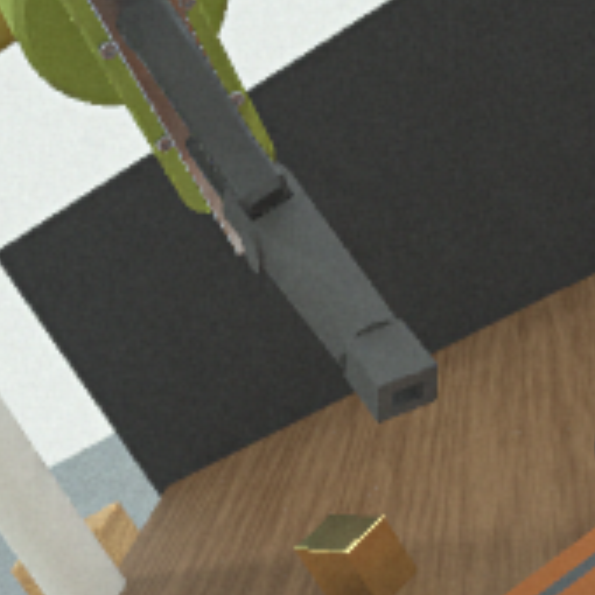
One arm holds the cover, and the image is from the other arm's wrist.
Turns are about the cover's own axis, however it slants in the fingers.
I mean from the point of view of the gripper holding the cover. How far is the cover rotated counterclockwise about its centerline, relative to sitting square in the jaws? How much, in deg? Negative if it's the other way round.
+18

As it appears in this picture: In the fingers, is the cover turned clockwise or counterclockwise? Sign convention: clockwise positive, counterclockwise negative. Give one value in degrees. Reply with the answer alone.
+18

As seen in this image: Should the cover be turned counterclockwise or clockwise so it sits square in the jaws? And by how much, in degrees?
18 degrees counterclockwise

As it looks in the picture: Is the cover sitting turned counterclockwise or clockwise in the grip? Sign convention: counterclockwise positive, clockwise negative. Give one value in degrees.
-18
